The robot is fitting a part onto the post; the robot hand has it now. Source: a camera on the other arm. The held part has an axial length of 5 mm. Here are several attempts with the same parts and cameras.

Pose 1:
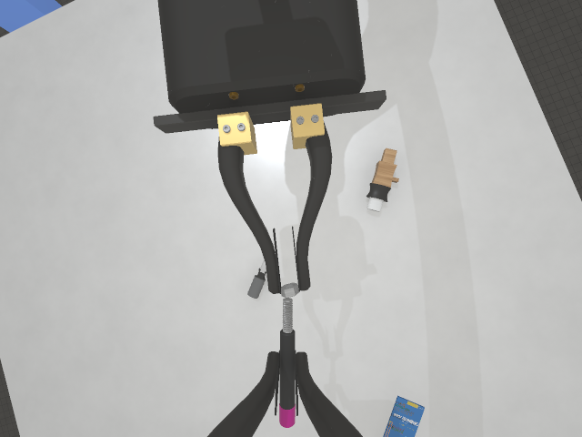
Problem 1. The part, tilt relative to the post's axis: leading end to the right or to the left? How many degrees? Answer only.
Right, 15°

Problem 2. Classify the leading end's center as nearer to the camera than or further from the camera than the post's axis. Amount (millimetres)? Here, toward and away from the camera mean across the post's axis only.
Further, 0.7 mm

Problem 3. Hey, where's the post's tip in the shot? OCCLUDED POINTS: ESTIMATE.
(287, 299)

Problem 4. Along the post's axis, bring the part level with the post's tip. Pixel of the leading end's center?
(290, 298)

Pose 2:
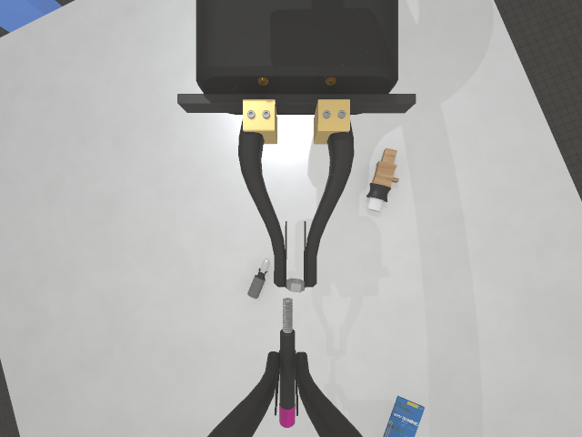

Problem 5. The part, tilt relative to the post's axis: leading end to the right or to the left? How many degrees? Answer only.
Left, 7°

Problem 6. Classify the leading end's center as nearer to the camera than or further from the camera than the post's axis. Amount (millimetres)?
Nearer, 1.2 mm

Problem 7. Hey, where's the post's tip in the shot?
(287, 299)

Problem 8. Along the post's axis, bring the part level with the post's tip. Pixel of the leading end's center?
(294, 300)

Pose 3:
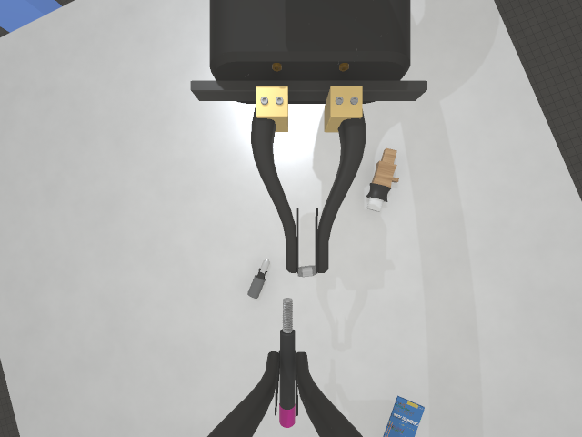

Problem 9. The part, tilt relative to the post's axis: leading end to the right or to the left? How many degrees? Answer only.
Right, 7°

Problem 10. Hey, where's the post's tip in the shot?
(287, 299)

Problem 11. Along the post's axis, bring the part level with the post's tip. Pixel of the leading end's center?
(307, 299)
